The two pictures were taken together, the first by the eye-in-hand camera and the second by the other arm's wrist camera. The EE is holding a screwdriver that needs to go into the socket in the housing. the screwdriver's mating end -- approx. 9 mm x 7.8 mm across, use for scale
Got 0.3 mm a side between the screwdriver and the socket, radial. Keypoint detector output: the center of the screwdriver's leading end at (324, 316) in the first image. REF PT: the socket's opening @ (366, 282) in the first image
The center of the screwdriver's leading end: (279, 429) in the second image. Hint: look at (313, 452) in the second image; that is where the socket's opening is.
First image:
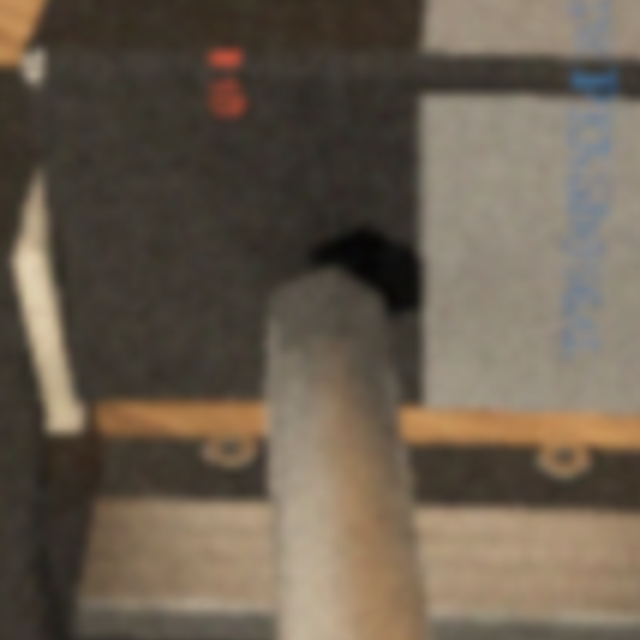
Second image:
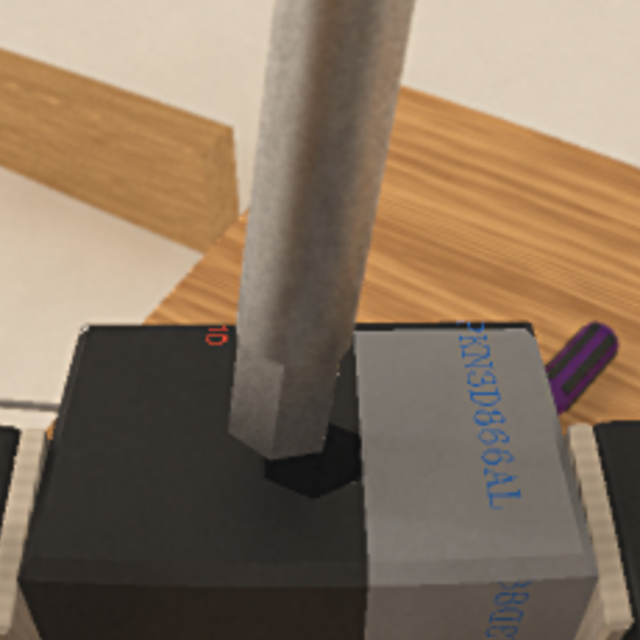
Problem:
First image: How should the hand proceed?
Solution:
Tilt the screwdriver's back end 7.1 degrees left and 6.3 degrees farther from the camera, pivoting on its leading end. Turn it 9.1 degrees counterclockwise, as seen from its back end. Move the screwdriver 3 mm right and 1 mm closer to the camera. Then push it straight in.
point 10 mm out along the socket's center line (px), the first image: (356, 365)
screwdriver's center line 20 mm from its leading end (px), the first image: (339, 477)
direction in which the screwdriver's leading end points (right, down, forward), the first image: [-0.08, -0.67, 0.74]
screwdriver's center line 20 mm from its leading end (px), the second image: (311, 216)
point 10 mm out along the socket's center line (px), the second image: (313, 366)
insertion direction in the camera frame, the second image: [0.01, 0.80, 0.60]
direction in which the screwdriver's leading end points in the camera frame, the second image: [-0.13, 0.84, 0.52]
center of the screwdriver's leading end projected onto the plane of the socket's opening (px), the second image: (280, 457)
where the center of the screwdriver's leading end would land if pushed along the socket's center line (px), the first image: (328, 288)
